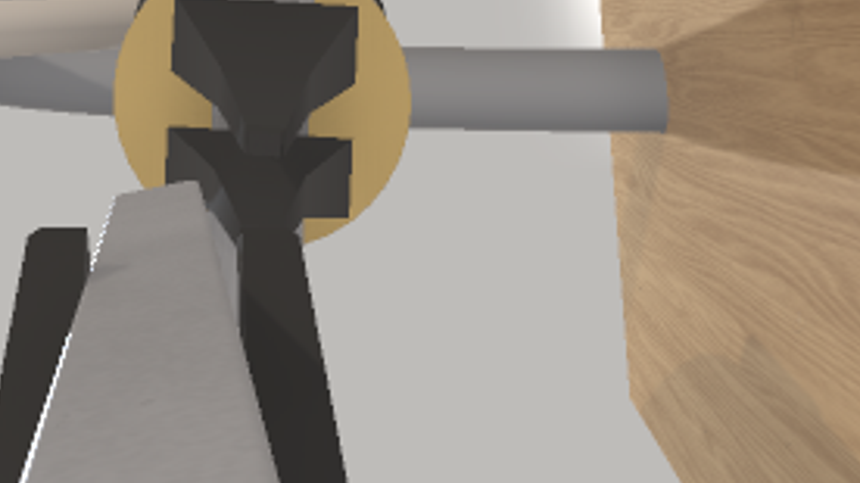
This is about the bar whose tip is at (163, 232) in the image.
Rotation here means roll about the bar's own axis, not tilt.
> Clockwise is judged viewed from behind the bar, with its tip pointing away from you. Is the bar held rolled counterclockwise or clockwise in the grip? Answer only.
Counterclockwise
